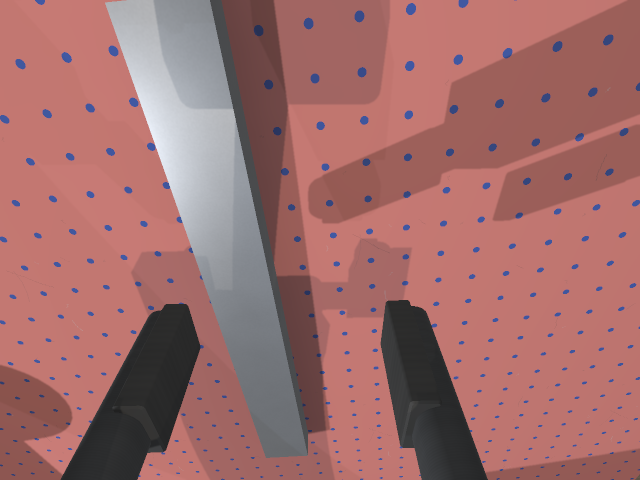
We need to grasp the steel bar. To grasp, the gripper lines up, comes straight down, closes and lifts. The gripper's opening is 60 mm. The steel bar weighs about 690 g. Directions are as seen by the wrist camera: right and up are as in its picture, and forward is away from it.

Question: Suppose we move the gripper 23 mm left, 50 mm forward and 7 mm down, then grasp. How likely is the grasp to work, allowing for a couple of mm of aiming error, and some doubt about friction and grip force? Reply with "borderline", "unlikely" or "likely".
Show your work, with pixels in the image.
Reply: Open fingertips: (184, 314) and (313, 312)
Their height above the table: 7 mm
Way in: clear.
The fingers overlap it by 7 mm from their tips.
Width at the pads: 28 mm
Once gripped, the pads press on it head-on.
Weight: about 690 g
Center of mass: (251, 314), 0 mm horizontally from the middle of where it's gripped
The pads can hold that.
Answer: likely

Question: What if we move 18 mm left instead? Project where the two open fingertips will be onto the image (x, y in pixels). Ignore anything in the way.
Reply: (138, 326) and (325, 323)

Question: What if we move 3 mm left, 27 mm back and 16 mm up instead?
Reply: (142, 288) and (388, 284)

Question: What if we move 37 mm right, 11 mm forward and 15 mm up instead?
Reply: (311, 276) and (481, 273)

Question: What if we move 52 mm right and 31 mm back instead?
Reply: (373, 360) and (633, 355)

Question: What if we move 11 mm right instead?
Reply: (230, 326) and (417, 323)

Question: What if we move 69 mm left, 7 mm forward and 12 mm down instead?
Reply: (1, 356) and (177, 353)
